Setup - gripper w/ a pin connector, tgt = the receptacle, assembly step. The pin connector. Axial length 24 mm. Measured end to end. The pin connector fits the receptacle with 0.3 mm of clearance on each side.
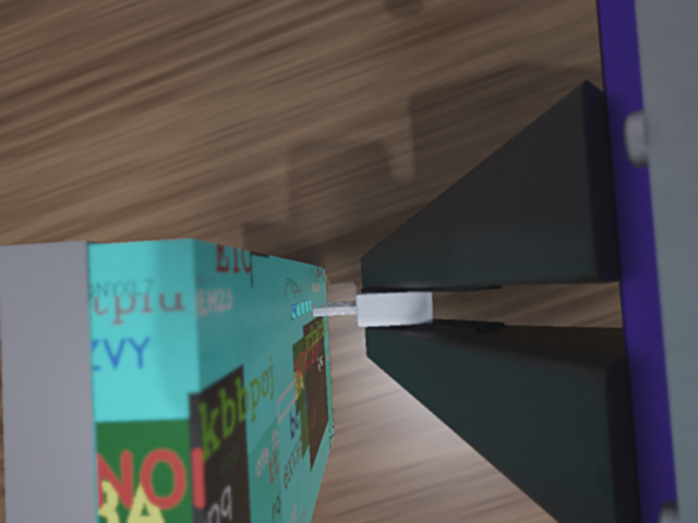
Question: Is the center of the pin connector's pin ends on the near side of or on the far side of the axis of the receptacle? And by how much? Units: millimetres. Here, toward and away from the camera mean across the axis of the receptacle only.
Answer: 0.3 mm to the near side
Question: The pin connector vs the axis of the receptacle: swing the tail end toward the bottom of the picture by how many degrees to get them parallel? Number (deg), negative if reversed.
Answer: 0
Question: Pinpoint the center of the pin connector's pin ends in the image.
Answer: (320, 308)
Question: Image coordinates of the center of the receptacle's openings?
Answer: (302, 309)
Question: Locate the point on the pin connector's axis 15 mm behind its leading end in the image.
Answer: (385, 304)
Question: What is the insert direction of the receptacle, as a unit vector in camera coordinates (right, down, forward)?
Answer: [-1.00, 0.06, 0.06]
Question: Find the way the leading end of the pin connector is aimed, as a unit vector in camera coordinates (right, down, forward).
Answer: [-1.00, 0.06, 0.06]
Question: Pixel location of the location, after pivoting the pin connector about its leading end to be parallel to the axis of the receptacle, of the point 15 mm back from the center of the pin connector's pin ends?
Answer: (385, 304)
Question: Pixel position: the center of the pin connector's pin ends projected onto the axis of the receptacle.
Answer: (321, 308)
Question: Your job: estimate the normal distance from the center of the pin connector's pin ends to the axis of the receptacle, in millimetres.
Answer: 0.3
